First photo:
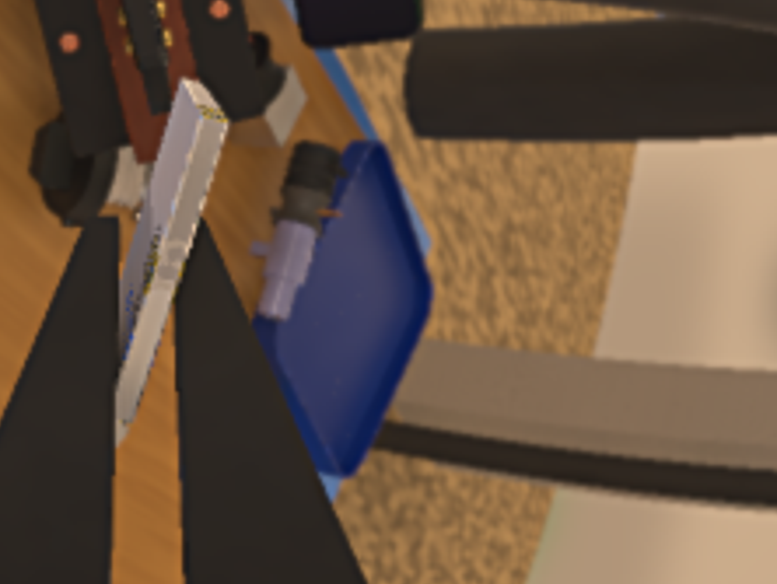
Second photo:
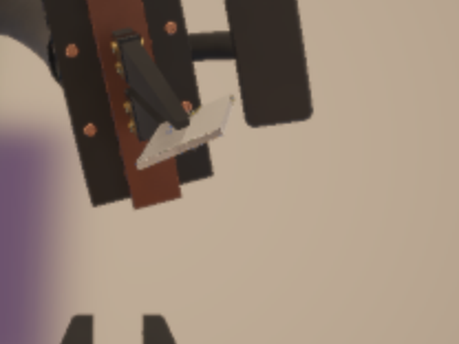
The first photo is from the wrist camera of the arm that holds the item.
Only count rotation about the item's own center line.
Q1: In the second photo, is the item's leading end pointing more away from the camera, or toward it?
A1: Toward
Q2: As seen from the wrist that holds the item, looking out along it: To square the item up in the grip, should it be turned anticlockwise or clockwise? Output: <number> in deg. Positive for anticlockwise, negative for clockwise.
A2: 16
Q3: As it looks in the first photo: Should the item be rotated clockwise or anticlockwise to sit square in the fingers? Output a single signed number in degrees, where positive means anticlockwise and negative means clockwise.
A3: 16
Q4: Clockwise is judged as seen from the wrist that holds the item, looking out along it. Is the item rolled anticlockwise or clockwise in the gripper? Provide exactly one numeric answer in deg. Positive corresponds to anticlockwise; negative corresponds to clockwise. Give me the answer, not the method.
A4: -16
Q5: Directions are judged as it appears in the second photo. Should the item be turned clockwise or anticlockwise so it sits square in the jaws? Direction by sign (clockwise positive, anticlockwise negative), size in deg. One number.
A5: 16
